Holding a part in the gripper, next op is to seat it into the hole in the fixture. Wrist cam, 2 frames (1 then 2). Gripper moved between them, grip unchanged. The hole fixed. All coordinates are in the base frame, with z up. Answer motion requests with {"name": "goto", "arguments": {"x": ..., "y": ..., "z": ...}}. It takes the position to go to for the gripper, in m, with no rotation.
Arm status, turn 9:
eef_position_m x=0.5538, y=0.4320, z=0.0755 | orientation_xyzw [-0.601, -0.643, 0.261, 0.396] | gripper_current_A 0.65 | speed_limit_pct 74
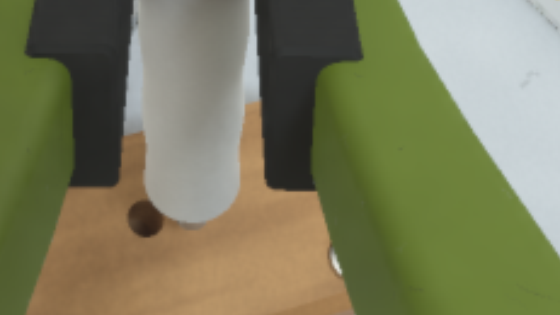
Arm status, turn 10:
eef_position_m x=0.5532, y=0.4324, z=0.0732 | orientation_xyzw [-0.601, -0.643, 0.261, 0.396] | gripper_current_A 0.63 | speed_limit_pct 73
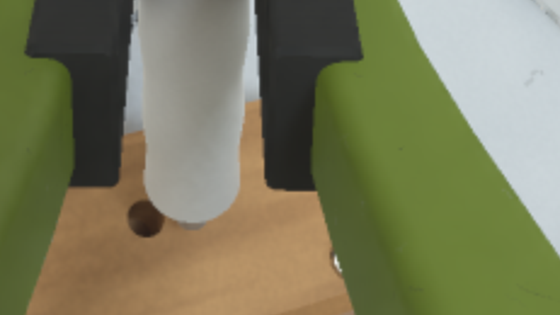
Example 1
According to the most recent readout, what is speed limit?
73%
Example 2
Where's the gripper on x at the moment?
0.5532 m
